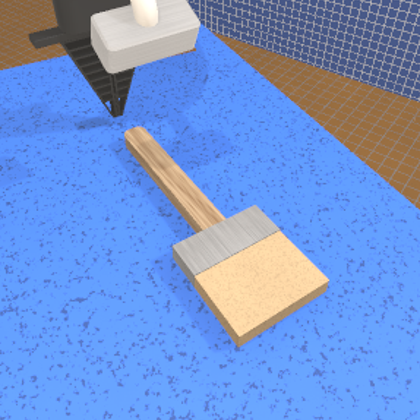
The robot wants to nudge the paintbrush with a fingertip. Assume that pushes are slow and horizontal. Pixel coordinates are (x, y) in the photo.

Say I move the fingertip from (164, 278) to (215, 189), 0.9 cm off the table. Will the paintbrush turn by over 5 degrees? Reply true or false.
true
